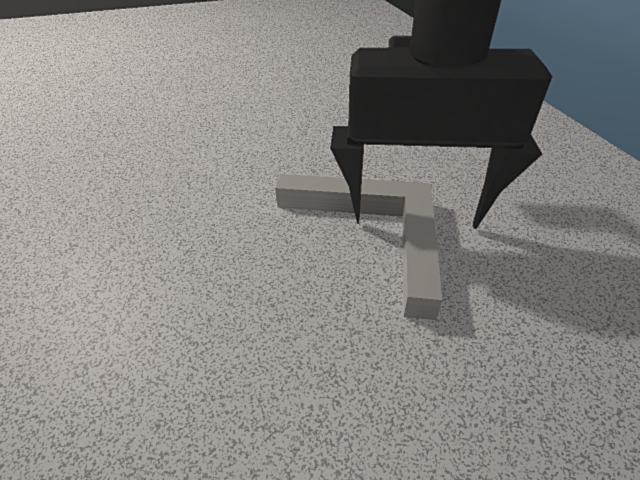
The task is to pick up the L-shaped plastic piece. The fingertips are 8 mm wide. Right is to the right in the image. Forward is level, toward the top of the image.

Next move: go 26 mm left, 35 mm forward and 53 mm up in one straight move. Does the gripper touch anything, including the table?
No
